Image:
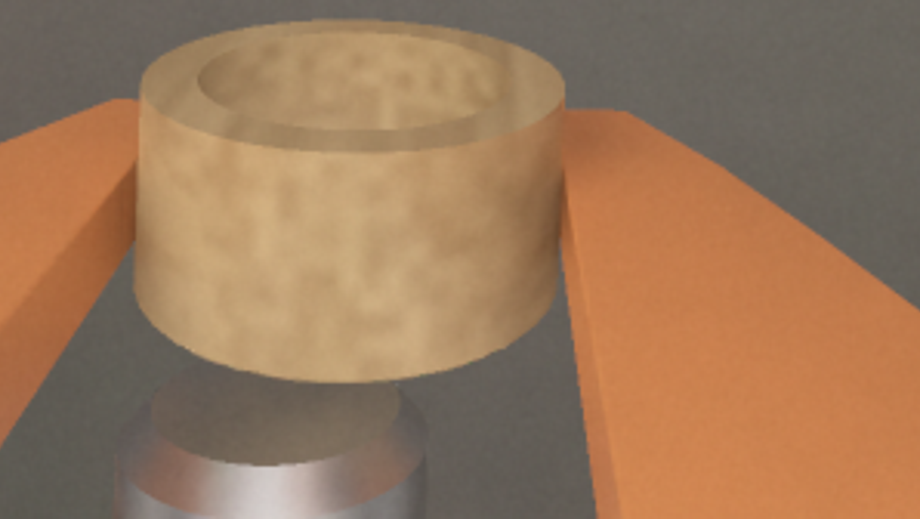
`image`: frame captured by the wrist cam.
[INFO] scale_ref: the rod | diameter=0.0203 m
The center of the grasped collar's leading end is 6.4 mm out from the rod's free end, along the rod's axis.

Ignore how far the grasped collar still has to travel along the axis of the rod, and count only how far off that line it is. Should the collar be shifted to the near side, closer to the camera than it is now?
Yes
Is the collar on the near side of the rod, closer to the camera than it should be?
No
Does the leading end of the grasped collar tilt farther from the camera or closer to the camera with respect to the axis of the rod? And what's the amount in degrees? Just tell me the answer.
Farther, 5.8°
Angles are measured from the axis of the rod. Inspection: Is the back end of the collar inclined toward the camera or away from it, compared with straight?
The back end is inclined 5.8° toward the camera.
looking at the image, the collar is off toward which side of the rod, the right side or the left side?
the right side
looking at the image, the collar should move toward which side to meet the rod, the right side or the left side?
the left side
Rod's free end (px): x=277, y=400
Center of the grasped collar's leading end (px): x=349, y=267
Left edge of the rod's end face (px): x=152, y=402
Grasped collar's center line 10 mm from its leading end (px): x=354, y=128
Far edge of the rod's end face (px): x=282, y=347
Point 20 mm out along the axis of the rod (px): x=291, y=89
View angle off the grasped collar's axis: 64.8°
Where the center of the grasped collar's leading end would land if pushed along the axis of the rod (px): x=345, y=360
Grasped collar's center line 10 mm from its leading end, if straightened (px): x=355, y=124
